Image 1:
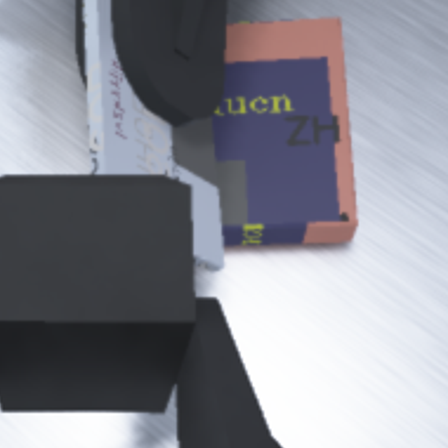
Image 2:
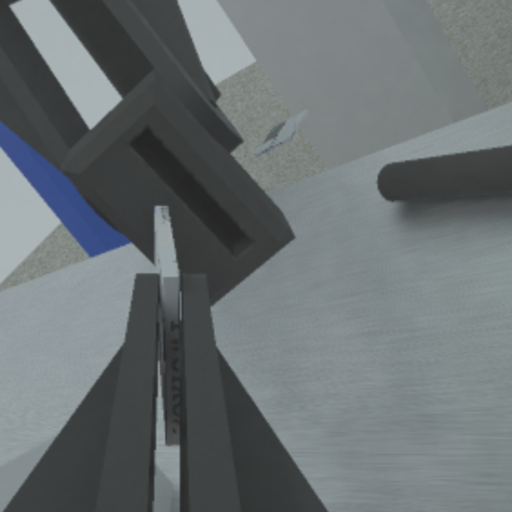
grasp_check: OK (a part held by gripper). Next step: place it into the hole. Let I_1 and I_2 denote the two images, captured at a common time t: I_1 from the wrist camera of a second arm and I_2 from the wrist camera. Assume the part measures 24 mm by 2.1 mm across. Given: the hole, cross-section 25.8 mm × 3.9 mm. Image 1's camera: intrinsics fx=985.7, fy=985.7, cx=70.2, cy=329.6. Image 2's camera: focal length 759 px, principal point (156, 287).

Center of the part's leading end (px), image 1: (163, 245)
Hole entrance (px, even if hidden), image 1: (58, 235)
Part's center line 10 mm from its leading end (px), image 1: (158, 172)
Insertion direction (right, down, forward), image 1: [-0.01, 0.95, -0.32]
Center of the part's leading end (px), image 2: (162, 276)
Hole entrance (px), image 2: (193, 195)
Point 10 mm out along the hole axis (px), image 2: (196, 214)
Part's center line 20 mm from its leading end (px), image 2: (167, 325)
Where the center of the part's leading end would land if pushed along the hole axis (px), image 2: (162, 272)
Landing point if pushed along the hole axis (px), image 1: (163, 257)
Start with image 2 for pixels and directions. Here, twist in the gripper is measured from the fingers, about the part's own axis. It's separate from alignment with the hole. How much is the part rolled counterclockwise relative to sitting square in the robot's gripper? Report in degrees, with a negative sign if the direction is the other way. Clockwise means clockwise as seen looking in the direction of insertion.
2
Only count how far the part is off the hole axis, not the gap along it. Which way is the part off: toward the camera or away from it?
Away from the camera, 12.8 mm.
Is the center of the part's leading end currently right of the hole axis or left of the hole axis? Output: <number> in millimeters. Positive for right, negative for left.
-6.1
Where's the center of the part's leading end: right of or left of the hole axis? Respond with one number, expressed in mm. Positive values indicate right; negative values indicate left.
-6.1
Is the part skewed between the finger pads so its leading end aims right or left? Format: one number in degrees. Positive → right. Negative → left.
-3
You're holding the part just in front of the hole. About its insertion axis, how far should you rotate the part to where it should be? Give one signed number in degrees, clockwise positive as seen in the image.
-41°
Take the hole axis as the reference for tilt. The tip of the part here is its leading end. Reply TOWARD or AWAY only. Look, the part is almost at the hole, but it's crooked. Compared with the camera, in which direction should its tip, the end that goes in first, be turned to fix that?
TOWARD
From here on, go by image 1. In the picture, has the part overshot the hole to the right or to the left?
It has overshot to the right.
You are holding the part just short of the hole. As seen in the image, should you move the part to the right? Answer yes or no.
No
